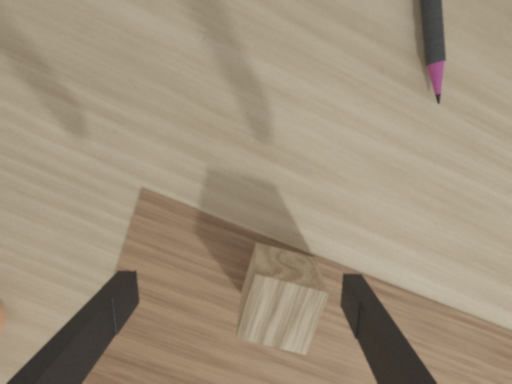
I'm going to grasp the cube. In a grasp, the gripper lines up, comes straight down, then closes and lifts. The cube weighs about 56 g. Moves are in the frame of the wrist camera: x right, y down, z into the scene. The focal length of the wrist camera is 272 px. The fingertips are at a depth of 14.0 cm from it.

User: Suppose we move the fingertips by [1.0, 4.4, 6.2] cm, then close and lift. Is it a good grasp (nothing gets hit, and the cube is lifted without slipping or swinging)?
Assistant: No.

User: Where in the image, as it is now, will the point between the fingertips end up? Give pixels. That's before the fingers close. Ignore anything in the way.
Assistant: [257, 318]

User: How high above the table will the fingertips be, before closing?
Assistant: 1.2 cm

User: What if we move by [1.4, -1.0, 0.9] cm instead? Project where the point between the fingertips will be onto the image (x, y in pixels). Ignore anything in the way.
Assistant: [265, 264]

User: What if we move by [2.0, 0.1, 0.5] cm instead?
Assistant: [278, 287]

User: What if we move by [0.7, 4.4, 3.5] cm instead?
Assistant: [254, 337]

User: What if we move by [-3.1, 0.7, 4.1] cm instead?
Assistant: [197, 276]
